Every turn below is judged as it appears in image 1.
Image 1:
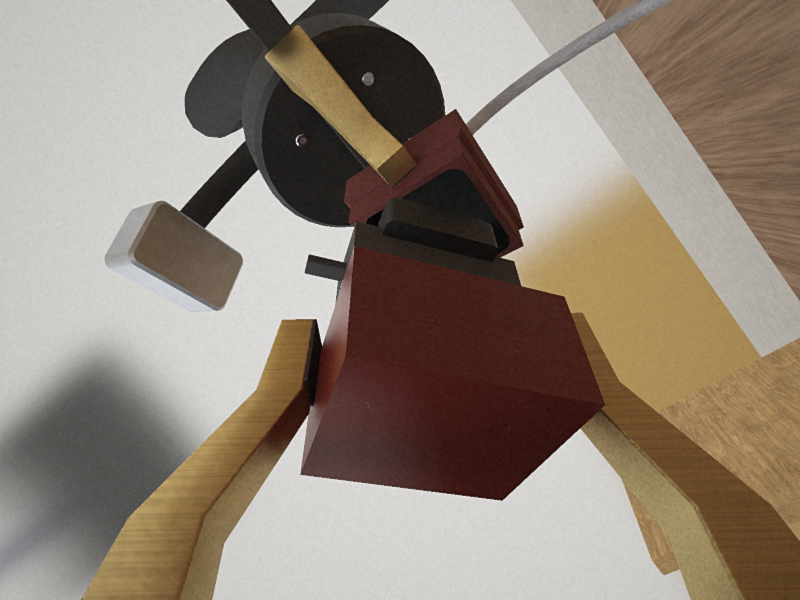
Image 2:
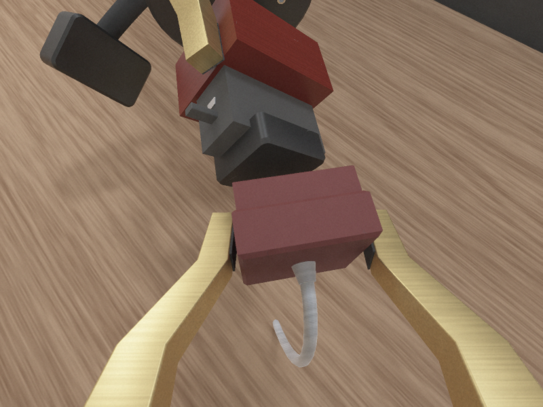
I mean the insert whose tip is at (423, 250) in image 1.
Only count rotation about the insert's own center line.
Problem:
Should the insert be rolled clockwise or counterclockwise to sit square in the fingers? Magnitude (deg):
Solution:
19 degrees counterclockwise

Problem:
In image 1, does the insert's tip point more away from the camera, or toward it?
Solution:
away
